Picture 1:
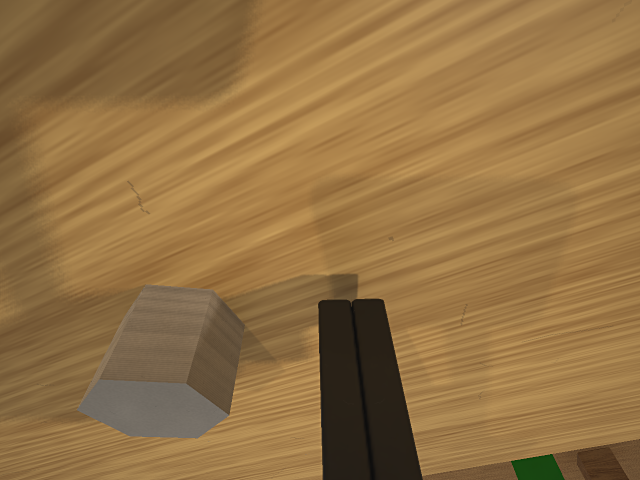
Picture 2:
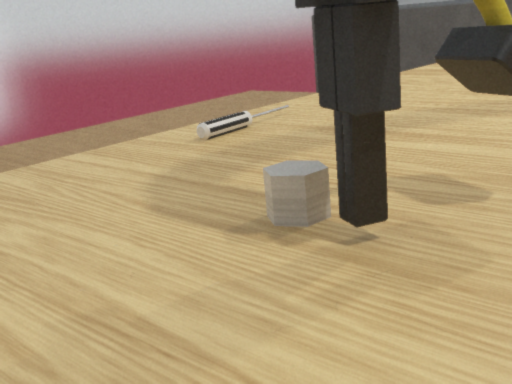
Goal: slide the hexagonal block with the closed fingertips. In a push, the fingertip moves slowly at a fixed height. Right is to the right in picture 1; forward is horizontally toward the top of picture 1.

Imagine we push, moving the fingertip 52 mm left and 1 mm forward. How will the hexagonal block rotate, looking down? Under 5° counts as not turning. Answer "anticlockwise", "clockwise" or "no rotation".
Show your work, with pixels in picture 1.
The push goes from (349, 317) to (180, 319).
In picture 1, it goes mostly left.
The center of mass is at (172, 361). Projected to the push's height, it's at (176, 348).
The push's line passes above the center of mass.
Pushing left, above the center of mass, turns it counterclockwise.
Answer: anticlockwise

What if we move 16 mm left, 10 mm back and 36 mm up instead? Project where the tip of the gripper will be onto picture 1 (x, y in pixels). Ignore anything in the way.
(295, 462)

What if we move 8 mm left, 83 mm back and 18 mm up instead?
(324, 472)
